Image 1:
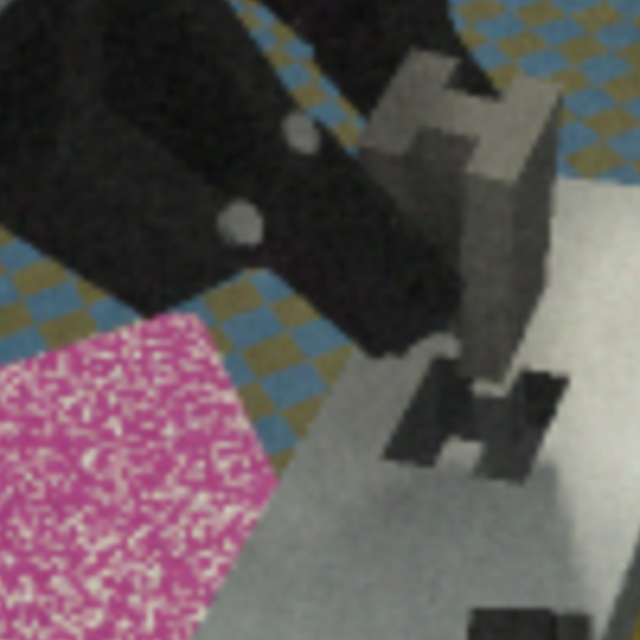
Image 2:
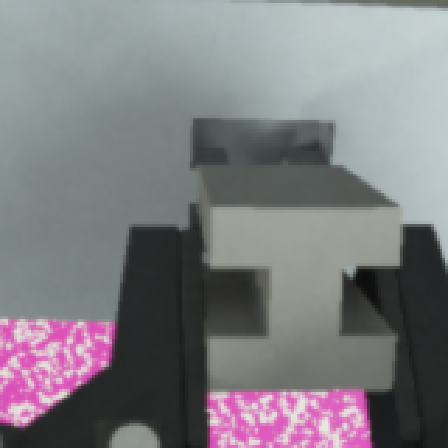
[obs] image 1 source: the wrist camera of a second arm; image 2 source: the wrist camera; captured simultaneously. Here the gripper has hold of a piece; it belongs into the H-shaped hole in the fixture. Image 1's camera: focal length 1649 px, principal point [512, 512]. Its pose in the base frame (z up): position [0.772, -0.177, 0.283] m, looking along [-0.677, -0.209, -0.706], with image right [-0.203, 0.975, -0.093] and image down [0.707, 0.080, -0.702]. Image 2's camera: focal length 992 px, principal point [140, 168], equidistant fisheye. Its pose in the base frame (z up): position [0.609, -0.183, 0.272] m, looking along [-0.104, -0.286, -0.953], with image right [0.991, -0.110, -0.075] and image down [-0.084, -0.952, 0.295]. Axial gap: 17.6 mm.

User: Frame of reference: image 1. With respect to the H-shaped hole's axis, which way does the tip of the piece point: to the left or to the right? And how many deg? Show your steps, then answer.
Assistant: Tip at [454, 317]
30 mm back along its center line: [460, 130]
If it were straight, that would be at [417, 125]
The difference has a component of 41.2 px to the right
At about 8.67 px/mm, that's 41.2 / 8.67 = 4.8 mm
Its tail end leans asin(4.8 / 30) = 9° that way, so its tip points to the left
So: 9 degrees left
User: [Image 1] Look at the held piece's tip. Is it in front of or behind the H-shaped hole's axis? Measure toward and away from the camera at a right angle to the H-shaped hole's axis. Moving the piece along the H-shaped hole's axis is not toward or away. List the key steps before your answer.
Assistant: Image 1: tip at [454, 317], H-shaped hole at [477, 417]
Image 2: tip at [269, 236], H-shaped hole at [260, 187]
Let g be the gap along the axis, d the offset away from image 1's camera, and s the offset to the right in image 1
s ≈ -0.4 mm
In image 1 it looks 13.2 mm out along the axis: 0.71 g + 0.71 d = 13.2
In image 2 it looks -1.0 mm across the axis (right is positive): -0.99 d - 0.1 s = -1.0
Solving: g = 17.5 mm, d = 1.1 mm
So: Behind
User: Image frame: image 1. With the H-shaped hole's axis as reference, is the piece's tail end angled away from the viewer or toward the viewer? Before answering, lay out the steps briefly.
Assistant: If it were straight, the piece would be seen about 48° from end-on
It's seen about 45° from end-on
Its tail end leans 48 - 45 = 3° toward the viewer, so its tip points away from the viewer
So: Toward
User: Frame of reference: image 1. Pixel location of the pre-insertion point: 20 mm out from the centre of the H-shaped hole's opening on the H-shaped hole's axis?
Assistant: [456, 308]
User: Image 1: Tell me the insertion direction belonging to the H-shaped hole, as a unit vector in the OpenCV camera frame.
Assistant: [0.12, 0.65, 0.75]
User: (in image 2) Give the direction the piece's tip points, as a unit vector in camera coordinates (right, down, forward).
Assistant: [0.02, -0.13, 0.99]
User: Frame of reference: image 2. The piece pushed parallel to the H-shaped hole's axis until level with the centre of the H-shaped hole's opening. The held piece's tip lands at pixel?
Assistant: [254, 193]
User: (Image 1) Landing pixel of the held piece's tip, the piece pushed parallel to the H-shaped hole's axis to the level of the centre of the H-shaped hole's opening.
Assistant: [473, 412]
